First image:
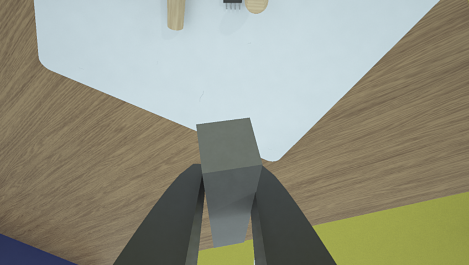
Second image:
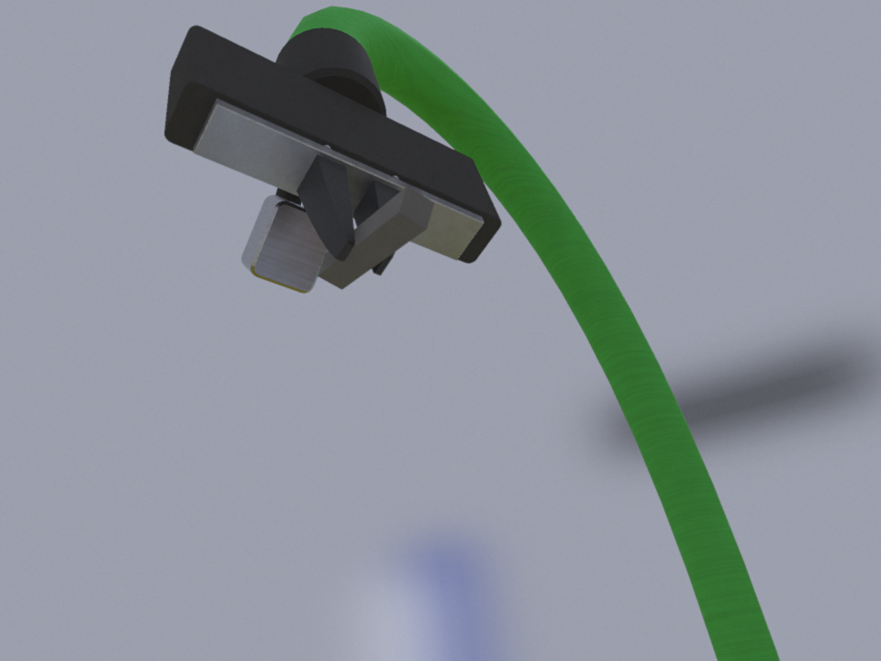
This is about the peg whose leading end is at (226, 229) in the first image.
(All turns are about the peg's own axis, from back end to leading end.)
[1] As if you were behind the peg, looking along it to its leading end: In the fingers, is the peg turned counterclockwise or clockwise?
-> Counterclockwise
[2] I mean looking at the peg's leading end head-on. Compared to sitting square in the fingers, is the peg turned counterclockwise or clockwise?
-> Clockwise
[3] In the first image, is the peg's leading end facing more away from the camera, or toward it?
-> Away
